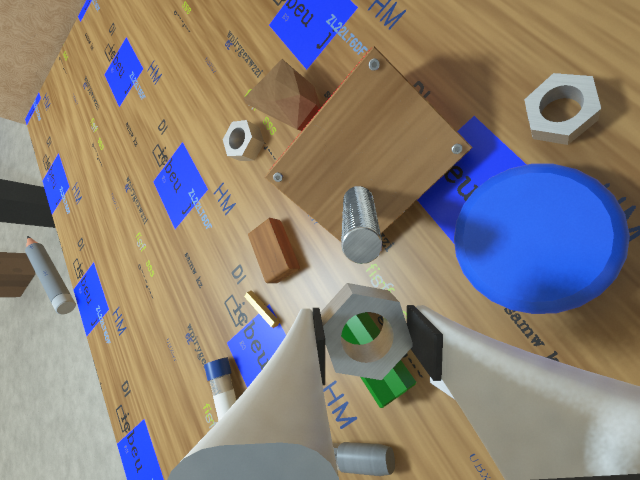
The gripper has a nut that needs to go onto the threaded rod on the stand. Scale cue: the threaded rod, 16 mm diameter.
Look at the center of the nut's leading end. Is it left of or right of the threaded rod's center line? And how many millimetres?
2.5 mm left

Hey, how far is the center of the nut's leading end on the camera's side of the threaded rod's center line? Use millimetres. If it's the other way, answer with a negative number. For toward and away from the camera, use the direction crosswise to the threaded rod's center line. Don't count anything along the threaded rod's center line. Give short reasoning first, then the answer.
Leading end at (359, 322), threaded rod at (362, 246)
Gap along the axis ≈ 23.7 mm
Pushed straight on, it lands at (358, 286)
Its miss has a component of 39.4 px farther from the camera
Scale that way ≈ 2.25 px/mm
Offset = 39.4 / 2.25 = 17.5 mm
=> -17.5

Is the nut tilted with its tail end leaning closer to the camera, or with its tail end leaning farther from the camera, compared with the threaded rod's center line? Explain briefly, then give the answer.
Leading end at (359, 322)
10 mm back along its center line: (365, 333)
If it were straight, that would be at (360, 341)
The difference has a component of 6.8 px closer to the camera
At about 2.54 px/mm, that's 6.8 / 2.54 = 2.7 mm
Its tail end leans asin(2.7 / 10) = 16° that way, so its leading end points farther from the camera
=> Closer

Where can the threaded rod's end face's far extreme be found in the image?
(363, 263)

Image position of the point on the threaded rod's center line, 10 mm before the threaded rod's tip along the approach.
(363, 258)

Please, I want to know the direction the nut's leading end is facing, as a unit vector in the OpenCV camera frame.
[-0.06, -0.13, 0.99]

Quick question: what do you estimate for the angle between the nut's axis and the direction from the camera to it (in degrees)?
22

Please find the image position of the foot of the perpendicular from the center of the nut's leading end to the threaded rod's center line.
(364, 277)

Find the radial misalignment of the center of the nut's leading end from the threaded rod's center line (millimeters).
17.7
